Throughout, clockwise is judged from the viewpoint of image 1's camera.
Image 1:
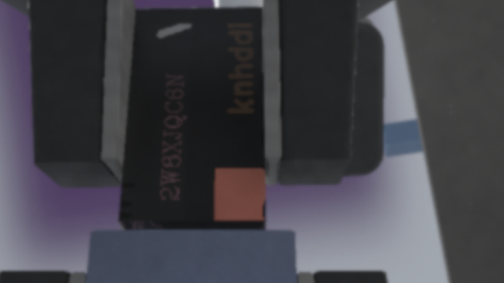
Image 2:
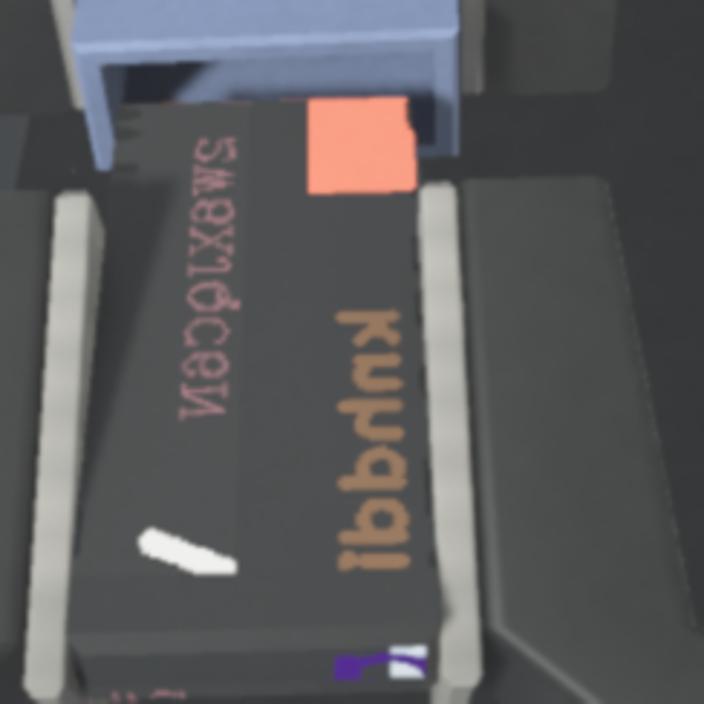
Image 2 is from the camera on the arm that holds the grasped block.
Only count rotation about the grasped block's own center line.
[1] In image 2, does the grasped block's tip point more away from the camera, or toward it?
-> away
